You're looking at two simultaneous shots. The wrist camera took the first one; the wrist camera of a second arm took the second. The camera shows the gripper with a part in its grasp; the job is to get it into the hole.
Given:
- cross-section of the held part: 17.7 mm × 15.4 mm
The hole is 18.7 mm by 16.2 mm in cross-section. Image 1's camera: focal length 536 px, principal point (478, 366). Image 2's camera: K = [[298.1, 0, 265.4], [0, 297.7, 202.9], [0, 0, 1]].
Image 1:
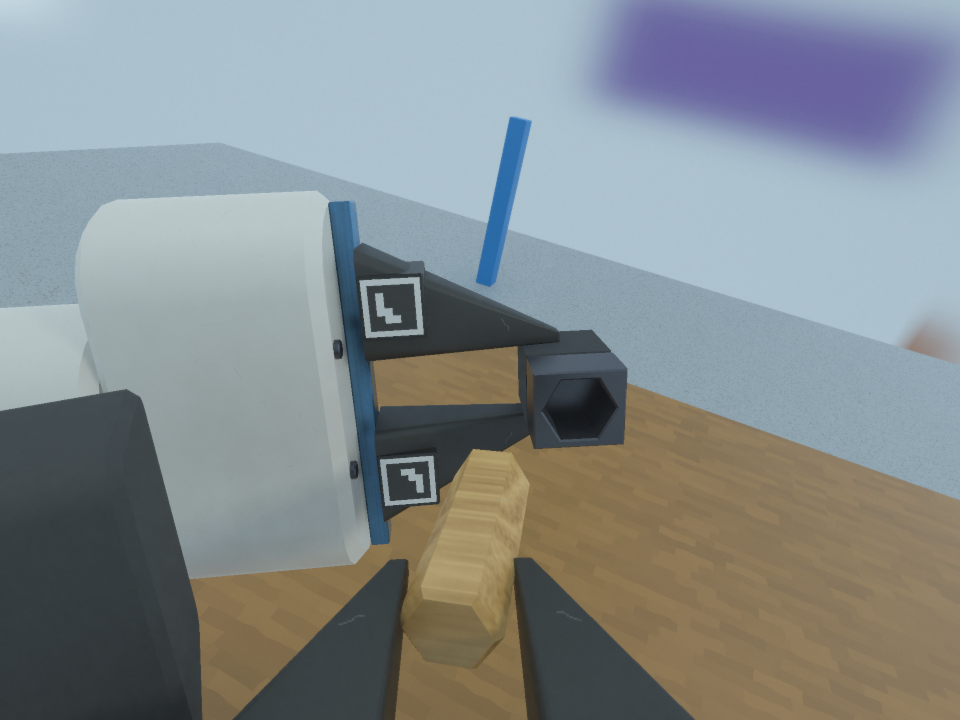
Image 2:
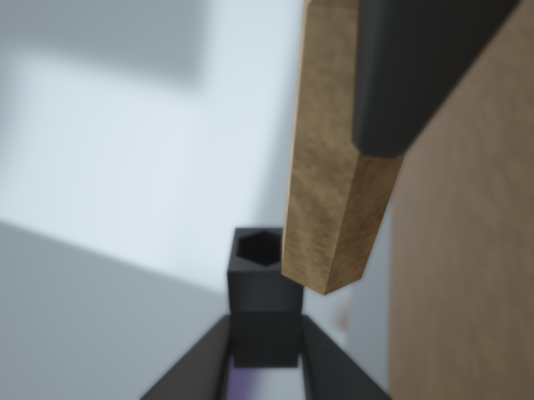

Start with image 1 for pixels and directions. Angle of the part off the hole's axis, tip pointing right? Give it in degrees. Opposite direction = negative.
12
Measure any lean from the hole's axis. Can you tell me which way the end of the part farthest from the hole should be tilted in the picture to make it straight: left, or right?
Right
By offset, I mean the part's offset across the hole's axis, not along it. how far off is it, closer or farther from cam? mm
farther, 4.8 mm
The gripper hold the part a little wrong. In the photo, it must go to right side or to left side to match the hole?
Right side
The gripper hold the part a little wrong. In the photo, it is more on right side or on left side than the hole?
Left side
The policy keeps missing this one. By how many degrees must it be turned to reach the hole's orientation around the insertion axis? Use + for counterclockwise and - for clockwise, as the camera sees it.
3°
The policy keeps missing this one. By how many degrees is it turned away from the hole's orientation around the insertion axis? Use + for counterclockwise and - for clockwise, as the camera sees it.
-3°
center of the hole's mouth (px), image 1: (580, 410)
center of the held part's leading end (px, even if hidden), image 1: (492, 477)
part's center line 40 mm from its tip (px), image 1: (455, 605)
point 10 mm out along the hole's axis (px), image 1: (589, 427)
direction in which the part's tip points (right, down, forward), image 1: [0.18, -0.35, 0.92]
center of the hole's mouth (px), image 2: (265, 246)
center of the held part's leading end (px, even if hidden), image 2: (318, 263)
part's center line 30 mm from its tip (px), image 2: (346, 125)
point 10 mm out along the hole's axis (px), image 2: (265, 216)
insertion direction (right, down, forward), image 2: [0.00, 0.90, 0.43]
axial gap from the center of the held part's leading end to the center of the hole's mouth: 11.1 mm
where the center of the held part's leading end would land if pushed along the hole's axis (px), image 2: (314, 303)
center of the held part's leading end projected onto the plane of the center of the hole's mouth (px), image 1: (489, 454)
